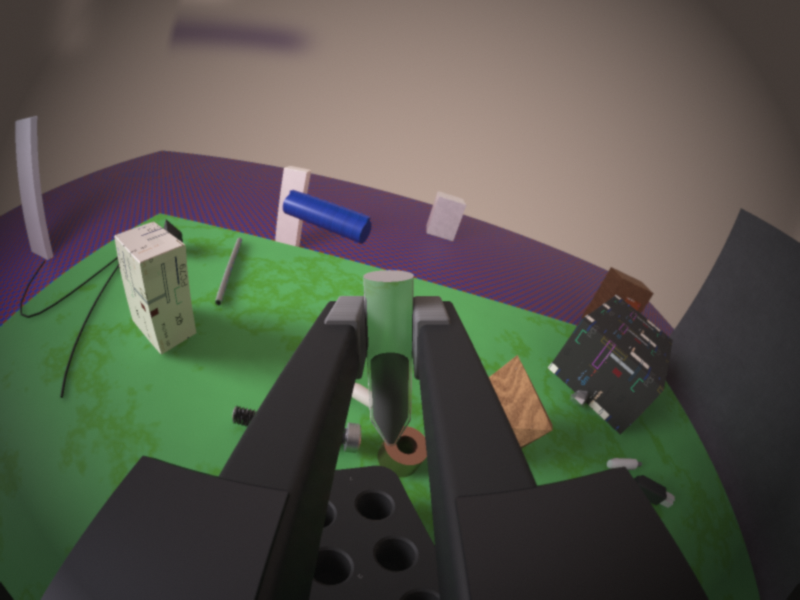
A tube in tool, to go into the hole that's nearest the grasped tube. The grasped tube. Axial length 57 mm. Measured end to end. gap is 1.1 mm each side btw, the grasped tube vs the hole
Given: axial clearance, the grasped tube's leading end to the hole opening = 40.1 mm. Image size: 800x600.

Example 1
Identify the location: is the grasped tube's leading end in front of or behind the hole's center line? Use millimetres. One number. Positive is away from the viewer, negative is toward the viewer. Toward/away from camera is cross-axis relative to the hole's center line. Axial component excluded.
-1.6

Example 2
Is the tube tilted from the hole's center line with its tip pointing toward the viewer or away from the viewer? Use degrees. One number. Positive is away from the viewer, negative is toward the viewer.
2

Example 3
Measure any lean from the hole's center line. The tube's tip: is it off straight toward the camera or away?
Away, by 2°.

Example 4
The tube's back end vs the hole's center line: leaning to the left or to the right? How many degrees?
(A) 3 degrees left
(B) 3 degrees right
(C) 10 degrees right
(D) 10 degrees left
D

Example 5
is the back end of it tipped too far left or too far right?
left

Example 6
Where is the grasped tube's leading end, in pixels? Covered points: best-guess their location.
(391, 443)

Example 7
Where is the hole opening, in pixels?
(374, 504)

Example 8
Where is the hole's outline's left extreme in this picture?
(357, 500)

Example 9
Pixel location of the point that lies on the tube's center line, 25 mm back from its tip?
(390, 382)

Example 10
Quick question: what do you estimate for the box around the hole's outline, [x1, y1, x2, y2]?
[356, 491, 392, 518]

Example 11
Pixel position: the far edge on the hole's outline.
(377, 491)

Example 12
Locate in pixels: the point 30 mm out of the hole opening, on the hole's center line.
(385, 459)

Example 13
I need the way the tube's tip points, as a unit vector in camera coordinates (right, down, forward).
[0.00, 0.95, 0.30]

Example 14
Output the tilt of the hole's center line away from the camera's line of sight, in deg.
35

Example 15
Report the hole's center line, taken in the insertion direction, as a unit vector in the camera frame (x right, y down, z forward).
[-0.17, 0.94, 0.29]

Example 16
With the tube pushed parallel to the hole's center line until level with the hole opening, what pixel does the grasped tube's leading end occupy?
(376, 507)
